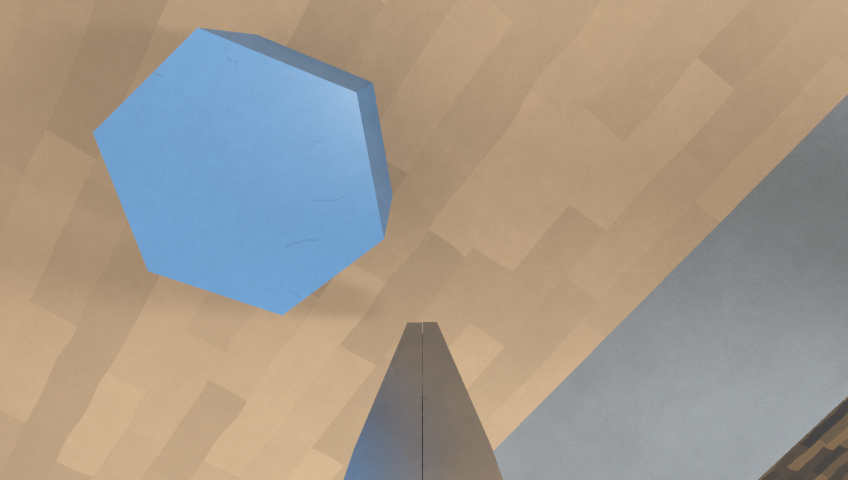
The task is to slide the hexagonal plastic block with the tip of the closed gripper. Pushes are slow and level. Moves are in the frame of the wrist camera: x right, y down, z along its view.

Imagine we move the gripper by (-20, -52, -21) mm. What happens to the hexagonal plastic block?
It slides, and turns counterclockwise by about 35° (seen from above).

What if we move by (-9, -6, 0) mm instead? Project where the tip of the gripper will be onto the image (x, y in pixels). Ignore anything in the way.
(390, 311)

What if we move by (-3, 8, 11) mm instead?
(414, 351)

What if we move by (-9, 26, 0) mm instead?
(391, 423)
